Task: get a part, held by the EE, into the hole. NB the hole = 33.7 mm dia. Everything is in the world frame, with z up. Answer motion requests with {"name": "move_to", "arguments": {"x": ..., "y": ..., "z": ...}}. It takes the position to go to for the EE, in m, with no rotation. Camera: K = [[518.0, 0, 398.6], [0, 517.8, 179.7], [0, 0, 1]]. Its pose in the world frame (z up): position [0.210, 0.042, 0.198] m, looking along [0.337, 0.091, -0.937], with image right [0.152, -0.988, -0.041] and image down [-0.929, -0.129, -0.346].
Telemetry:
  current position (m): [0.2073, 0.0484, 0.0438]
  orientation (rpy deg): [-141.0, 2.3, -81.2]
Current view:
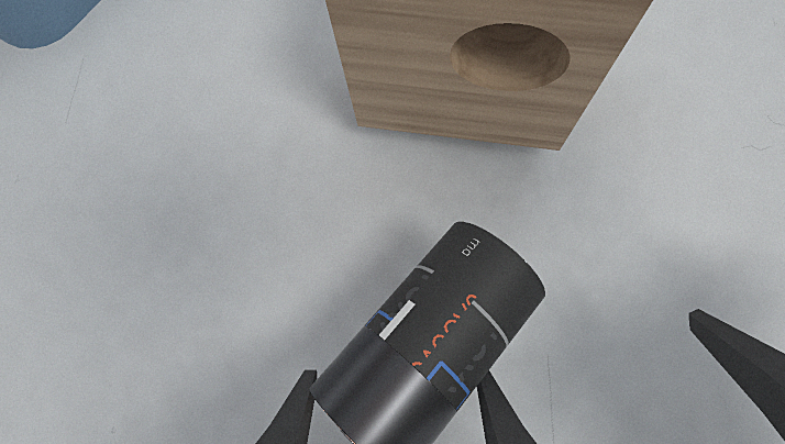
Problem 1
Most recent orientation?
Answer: [-141.0, 2.3, -81.2]
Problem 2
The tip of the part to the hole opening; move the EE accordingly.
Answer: {"name": "move_to", "arguments": {"x": 0.2604, "y": 0.0531, "z": 0.0663}}
